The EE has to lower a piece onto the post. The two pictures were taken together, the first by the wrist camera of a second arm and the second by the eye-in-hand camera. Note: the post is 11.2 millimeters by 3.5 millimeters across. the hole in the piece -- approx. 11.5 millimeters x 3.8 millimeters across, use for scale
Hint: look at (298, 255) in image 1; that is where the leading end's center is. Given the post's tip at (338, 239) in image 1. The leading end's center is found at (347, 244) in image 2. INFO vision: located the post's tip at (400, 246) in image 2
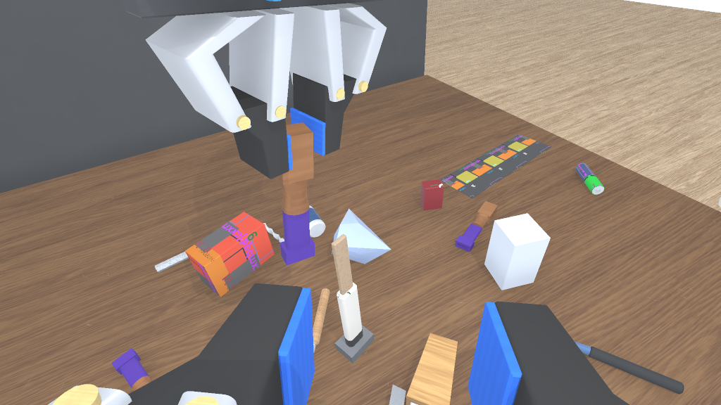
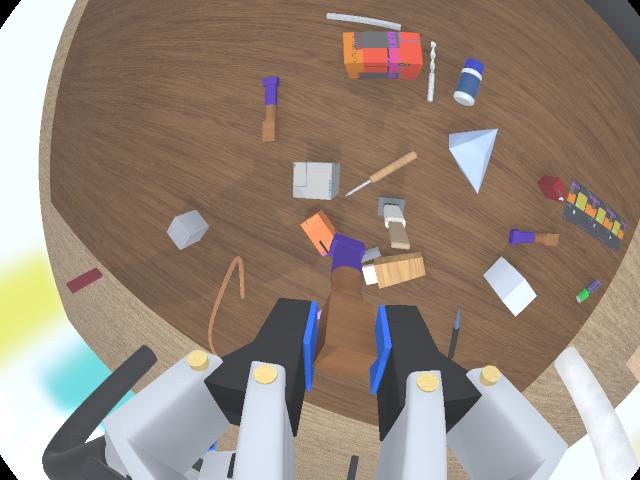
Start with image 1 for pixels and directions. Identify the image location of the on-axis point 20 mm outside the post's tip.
(335, 215)

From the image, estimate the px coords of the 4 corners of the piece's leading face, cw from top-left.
(280, 255), (308, 245), (315, 256), (286, 265)

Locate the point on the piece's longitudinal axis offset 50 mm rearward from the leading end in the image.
(294, 182)

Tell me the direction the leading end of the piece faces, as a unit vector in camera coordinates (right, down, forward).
[-0.07, 0.80, 0.60]

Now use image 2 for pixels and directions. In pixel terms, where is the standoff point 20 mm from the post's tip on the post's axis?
(403, 259)

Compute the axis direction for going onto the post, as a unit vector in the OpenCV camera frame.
[0.22, -0.32, 0.92]

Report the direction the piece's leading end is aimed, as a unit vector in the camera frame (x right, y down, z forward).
[0.09, -0.40, 0.91]

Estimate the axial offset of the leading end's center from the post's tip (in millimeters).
10 mm

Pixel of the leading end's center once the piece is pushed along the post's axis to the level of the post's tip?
(349, 239)

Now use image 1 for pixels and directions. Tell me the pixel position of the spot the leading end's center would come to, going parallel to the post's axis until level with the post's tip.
(301, 267)

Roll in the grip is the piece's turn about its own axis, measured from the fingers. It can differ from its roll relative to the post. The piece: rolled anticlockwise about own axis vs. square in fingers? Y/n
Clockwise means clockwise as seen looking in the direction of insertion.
no

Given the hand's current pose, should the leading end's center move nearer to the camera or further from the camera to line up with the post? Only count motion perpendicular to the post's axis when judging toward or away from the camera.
further

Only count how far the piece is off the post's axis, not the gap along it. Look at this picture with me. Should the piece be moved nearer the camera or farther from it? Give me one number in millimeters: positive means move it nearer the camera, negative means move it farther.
-16 mm

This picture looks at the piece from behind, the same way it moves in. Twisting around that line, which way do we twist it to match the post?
Counterclockwise.

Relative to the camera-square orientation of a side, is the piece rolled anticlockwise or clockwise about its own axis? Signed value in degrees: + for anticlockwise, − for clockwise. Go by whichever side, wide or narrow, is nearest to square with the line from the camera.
20.5

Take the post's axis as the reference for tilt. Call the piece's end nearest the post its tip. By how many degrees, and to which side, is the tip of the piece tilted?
8.6° to the left

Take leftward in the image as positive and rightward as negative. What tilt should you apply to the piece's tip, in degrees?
-8.6°

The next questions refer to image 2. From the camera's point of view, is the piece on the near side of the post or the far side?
The near side.

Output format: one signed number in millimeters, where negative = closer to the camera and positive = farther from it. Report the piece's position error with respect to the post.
-3
